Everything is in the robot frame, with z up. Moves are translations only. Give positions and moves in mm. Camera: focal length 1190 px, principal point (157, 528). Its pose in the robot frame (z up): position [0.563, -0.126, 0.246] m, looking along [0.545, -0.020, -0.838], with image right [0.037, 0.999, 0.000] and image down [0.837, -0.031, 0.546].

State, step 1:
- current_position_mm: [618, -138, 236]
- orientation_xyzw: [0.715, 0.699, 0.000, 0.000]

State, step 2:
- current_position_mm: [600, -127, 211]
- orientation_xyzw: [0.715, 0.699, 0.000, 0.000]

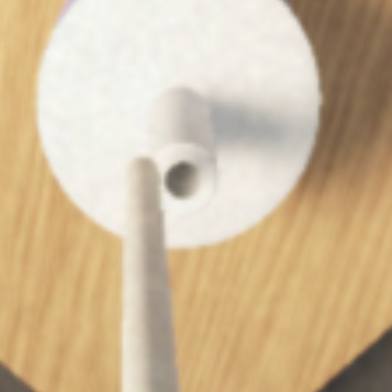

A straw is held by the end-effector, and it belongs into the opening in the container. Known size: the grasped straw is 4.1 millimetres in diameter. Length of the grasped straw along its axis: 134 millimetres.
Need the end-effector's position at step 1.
[618, -138, 236]
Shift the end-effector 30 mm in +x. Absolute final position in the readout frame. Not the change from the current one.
[630, -127, 211]
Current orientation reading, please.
[0.715, 0.699, 0.000, 0.000]
